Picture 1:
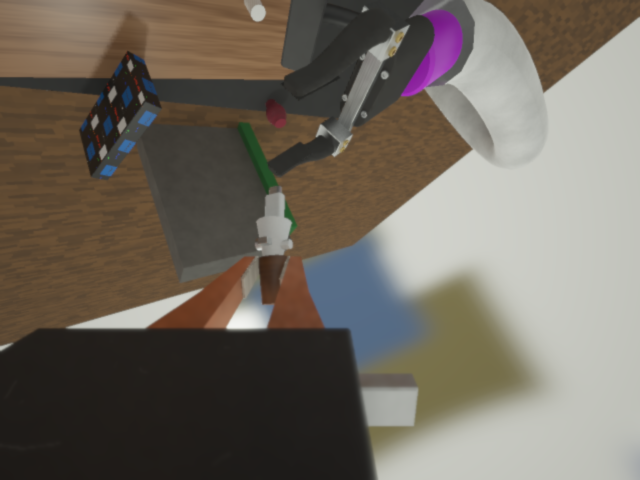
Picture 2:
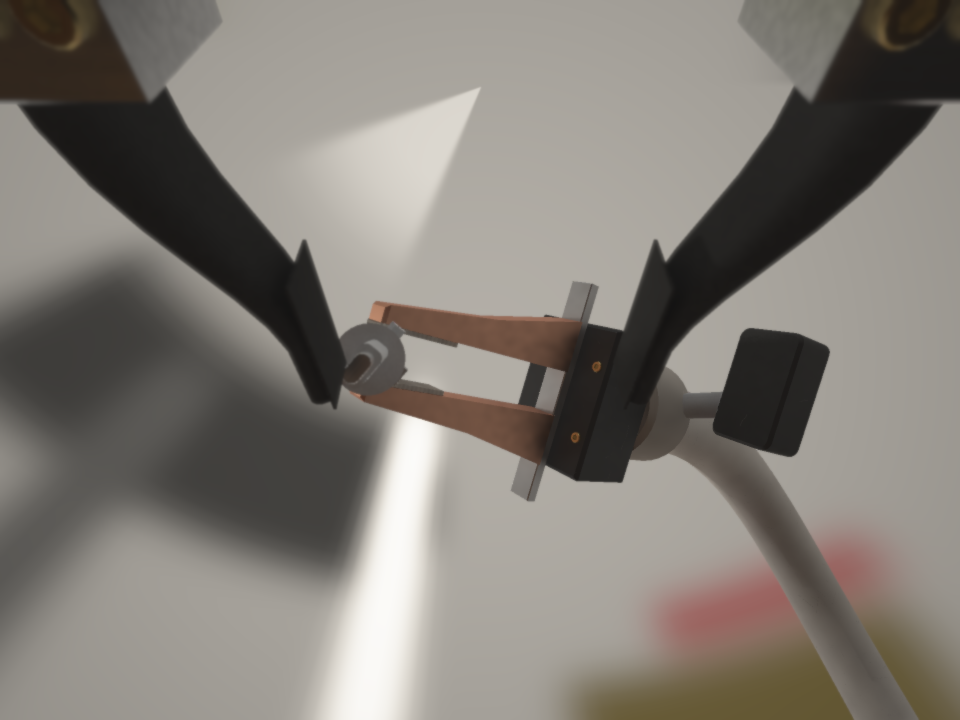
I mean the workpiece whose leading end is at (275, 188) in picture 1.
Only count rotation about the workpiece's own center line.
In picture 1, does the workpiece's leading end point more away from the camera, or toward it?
away

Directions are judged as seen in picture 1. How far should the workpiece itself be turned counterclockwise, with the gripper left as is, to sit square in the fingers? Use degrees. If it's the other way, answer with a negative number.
-24.1

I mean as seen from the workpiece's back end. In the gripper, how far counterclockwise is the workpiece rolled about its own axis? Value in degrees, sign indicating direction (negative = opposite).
24.1

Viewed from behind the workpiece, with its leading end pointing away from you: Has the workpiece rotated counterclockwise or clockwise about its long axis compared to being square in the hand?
counterclockwise
